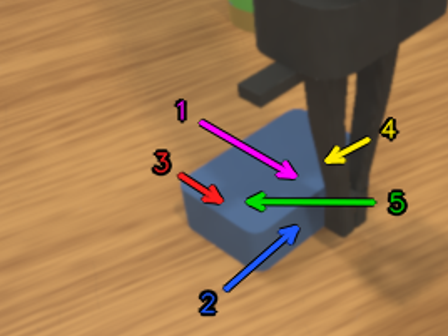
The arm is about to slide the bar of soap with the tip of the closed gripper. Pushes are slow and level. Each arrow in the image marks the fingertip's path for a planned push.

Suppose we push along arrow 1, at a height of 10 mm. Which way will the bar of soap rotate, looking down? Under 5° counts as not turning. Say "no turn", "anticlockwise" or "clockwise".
clockwise
